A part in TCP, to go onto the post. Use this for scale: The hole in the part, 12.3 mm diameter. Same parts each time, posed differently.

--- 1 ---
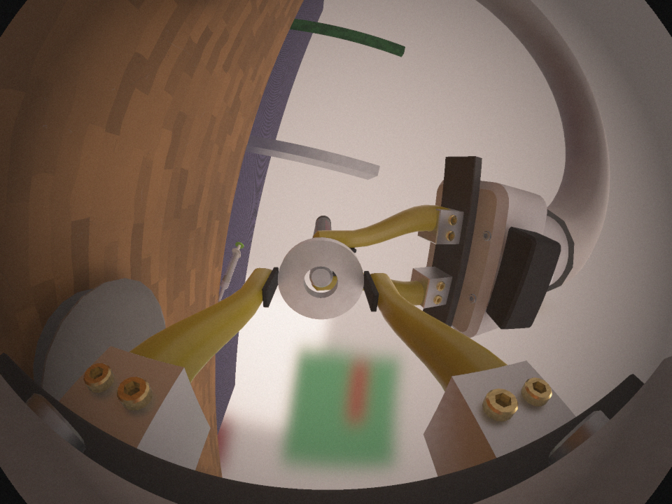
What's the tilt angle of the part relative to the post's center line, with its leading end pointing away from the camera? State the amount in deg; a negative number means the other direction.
0
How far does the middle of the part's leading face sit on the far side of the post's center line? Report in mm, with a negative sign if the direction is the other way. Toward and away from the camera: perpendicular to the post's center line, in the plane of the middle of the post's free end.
0
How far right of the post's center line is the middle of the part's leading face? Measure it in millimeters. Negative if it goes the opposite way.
0
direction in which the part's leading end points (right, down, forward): [-0.04, -0.29, 0.96]

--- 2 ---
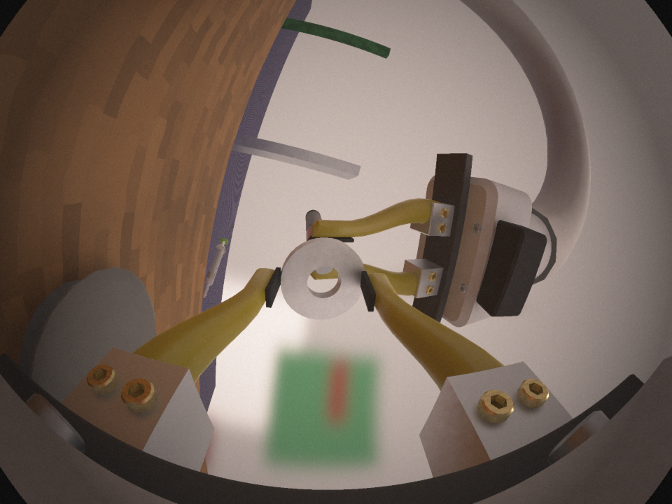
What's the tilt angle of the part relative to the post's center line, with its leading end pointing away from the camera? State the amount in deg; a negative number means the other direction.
-1
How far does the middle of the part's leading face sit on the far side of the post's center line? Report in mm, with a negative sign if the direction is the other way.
4
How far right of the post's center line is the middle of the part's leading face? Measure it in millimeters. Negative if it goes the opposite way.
-1
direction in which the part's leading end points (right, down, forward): [-0.23, -0.29, 0.93]

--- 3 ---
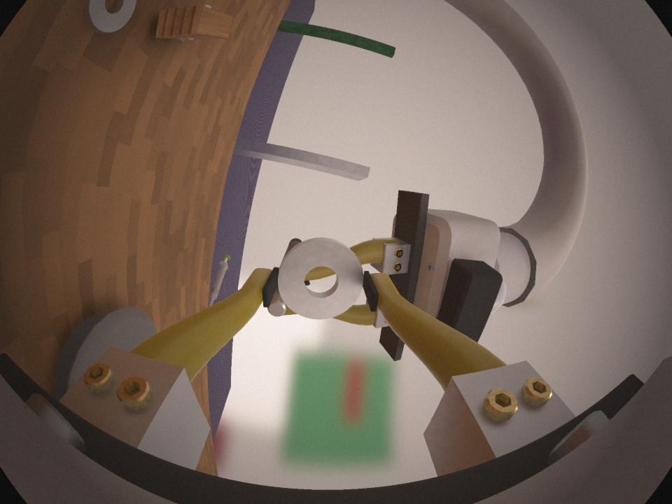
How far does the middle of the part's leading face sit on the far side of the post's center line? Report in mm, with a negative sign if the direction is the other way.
-26
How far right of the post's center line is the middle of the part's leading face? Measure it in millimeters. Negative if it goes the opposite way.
16
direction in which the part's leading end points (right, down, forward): [-0.16, -0.29, 0.94]

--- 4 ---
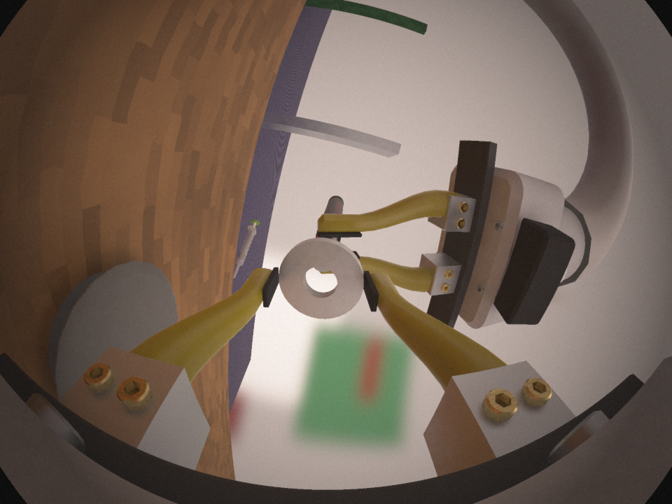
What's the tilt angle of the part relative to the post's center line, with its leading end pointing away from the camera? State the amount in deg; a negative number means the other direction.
3
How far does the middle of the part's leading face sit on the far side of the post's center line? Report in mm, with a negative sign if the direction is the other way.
5
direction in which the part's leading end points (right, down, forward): [0.10, -0.32, 0.94]

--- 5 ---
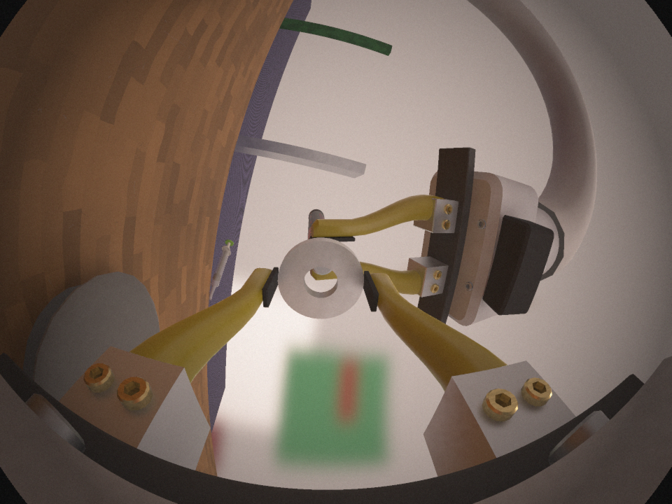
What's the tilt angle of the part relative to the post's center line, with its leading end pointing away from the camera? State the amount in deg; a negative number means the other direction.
-1
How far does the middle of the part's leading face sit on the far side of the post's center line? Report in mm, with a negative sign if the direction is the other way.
5
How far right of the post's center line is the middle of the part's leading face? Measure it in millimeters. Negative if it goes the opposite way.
-1
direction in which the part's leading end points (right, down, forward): [-0.06, -0.32, 0.95]

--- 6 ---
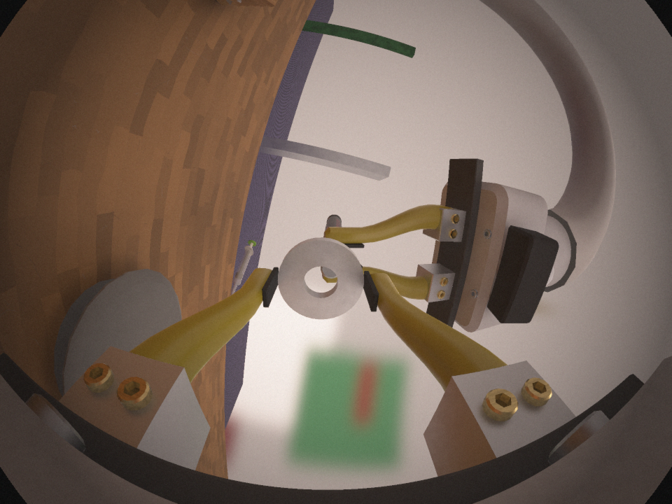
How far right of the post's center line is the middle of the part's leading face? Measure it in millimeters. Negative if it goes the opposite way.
-4
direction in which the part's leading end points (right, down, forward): [-0.04, -0.29, 0.96]
